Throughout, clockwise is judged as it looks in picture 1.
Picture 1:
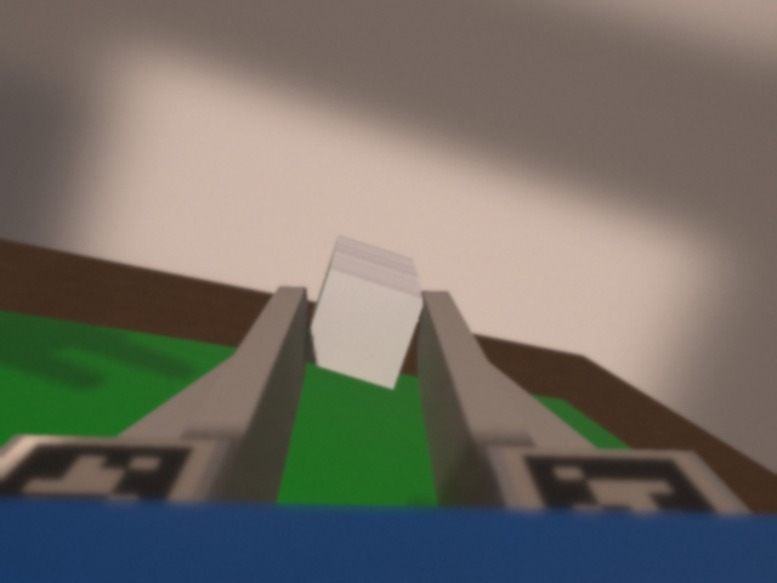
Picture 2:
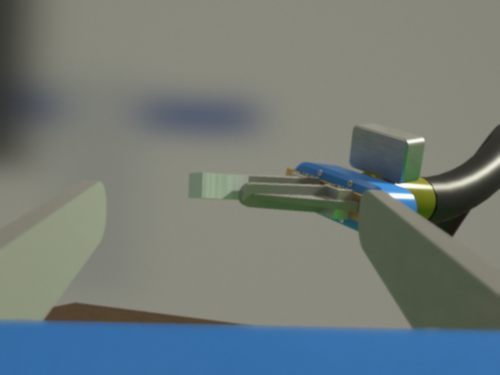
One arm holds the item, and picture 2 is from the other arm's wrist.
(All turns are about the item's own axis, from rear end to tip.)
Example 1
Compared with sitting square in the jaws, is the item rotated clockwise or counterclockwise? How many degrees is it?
16 degrees clockwise

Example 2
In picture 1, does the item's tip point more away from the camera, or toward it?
Away

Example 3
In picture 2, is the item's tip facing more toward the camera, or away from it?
Toward
